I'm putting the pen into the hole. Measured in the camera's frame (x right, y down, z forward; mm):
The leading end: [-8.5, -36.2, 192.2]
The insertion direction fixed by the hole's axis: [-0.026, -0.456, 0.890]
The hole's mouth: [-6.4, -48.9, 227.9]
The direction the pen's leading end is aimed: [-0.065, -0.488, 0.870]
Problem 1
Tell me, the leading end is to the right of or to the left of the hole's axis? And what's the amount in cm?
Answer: left, 0.3 cm
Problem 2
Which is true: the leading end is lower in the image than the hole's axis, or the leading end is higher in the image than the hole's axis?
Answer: higher
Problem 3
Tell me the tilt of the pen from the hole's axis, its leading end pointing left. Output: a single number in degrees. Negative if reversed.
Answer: 2.2
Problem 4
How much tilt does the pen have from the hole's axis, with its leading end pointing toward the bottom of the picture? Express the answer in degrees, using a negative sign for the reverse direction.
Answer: -2.2
